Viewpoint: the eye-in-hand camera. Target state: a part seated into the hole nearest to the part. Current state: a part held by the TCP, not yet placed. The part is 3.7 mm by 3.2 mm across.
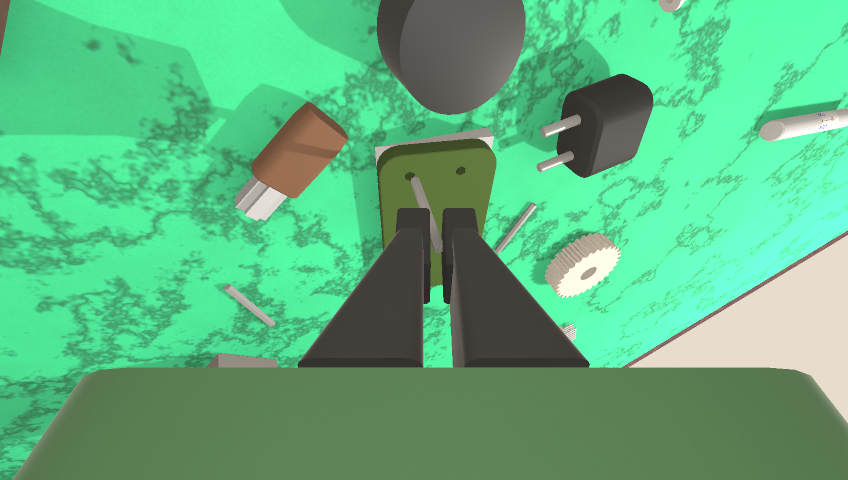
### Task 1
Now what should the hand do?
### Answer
Move the part 1 mm left and 4 mm away from the camera. Then slide it straight in.
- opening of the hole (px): [409, 176]
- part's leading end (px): [414, 180]
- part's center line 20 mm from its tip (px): [426, 213]
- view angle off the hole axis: 36 degrees
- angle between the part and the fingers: 13 degrees
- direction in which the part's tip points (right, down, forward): [-0.22, -0.69, 0.69]
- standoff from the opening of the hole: 8 mm
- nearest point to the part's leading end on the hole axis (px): [413, 188]
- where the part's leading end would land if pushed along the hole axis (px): [410, 168]
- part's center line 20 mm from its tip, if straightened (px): [426, 213]
